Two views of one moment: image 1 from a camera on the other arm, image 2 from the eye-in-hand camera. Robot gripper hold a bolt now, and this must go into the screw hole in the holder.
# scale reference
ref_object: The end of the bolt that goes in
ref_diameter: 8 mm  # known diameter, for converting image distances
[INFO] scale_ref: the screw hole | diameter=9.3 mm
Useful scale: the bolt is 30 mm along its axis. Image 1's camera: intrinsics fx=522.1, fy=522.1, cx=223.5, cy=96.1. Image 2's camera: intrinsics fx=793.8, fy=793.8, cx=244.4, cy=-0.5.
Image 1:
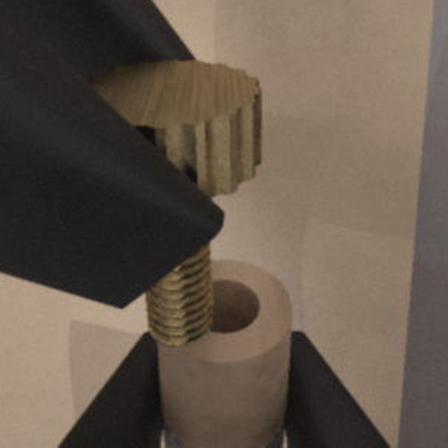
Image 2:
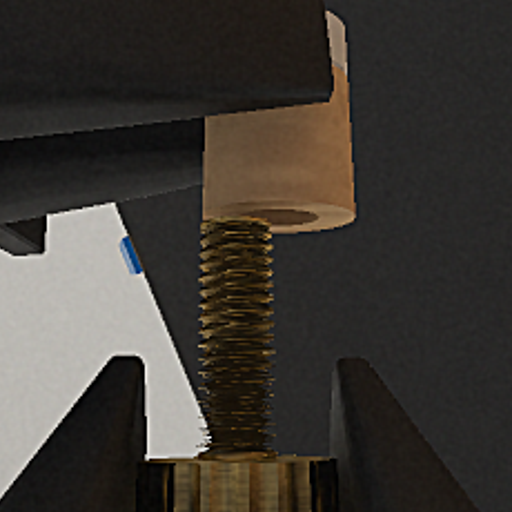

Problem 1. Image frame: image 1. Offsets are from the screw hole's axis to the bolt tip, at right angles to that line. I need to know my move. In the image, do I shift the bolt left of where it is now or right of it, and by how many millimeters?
Right of it, 5.4 mm

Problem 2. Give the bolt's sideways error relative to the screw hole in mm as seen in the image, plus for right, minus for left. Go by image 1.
-5.4 mm

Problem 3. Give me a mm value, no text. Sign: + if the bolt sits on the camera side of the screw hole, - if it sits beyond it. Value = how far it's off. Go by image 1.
4.3

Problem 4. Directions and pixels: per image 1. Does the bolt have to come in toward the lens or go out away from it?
out

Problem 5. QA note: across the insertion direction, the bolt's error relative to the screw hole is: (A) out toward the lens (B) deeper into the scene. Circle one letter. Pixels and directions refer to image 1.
A
